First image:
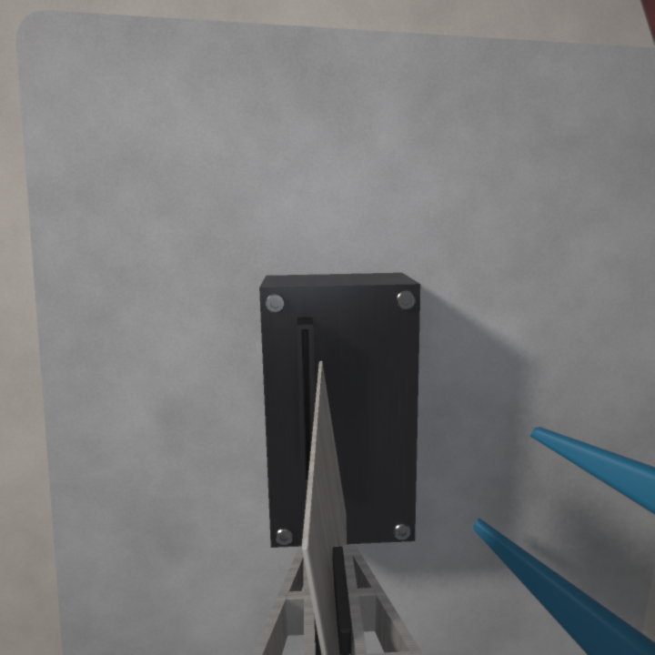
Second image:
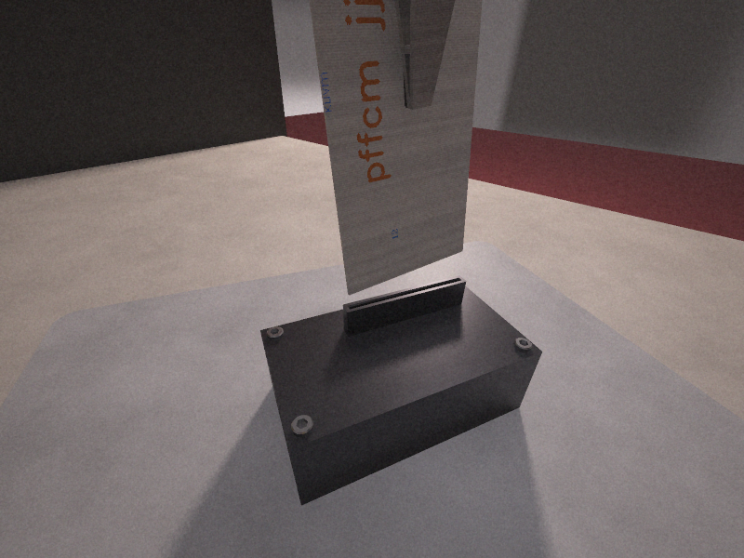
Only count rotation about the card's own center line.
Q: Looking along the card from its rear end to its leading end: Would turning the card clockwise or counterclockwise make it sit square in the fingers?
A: clockwise
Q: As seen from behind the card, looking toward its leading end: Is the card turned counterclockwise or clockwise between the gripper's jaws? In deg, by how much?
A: counterclockwise, 8 degrees
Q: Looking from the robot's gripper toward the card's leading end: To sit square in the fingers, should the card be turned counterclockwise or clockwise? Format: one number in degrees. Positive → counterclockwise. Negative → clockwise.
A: -8
